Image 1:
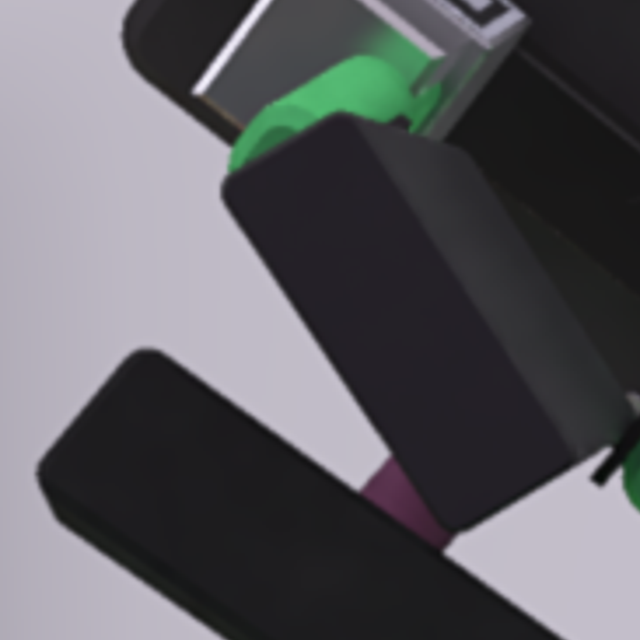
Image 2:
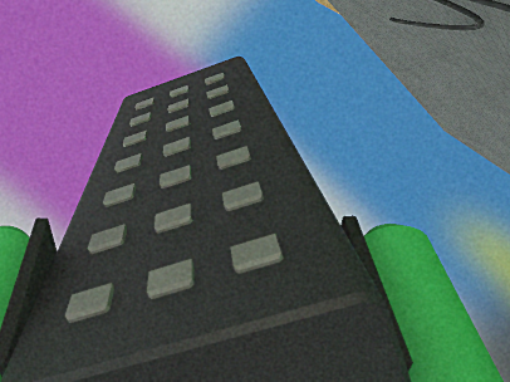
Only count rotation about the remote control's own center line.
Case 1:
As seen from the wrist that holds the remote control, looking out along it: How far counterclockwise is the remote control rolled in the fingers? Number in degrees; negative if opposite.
19

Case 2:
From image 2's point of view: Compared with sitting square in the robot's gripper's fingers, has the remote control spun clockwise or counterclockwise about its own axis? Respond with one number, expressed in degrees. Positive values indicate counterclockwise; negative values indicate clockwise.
19
